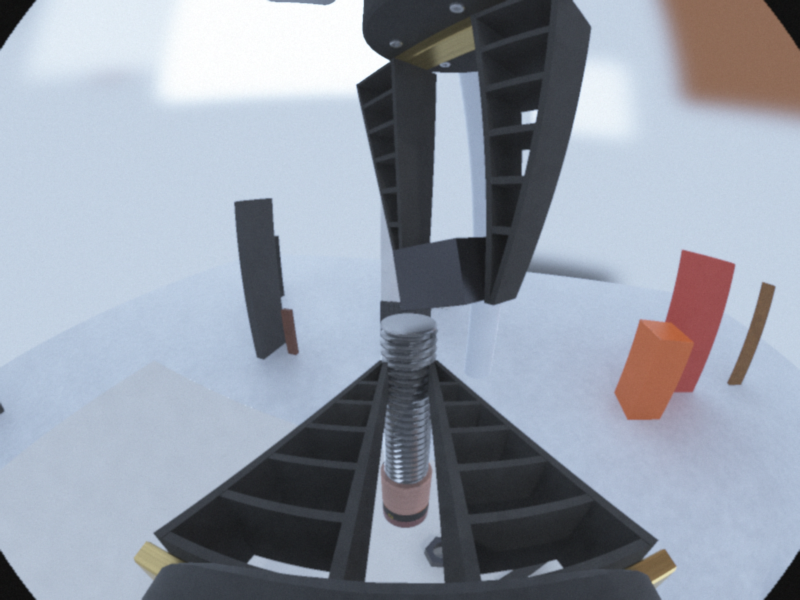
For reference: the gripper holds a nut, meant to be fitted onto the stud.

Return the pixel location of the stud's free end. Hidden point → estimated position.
x=408, y=322
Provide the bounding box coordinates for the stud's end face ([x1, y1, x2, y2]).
[382, 313, 435, 332]
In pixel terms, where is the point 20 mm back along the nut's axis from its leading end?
x=443, y=247
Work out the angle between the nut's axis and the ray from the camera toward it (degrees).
85°
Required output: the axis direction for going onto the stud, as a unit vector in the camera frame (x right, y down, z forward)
[0.00, 0.96, 0.27]
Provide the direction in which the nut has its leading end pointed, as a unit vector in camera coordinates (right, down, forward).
[0.15, 0.99, 0.06]
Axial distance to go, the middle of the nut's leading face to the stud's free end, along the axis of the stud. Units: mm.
10.8 mm
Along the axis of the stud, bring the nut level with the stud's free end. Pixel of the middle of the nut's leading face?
x=450, y=327
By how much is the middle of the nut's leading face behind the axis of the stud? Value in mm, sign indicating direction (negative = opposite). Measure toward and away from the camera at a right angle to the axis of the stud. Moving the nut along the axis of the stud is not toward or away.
-4.7
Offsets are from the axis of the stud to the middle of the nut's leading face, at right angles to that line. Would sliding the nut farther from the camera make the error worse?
No
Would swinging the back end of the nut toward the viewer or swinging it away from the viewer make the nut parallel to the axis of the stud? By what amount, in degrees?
Toward, 11°
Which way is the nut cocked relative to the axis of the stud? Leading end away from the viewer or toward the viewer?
Toward
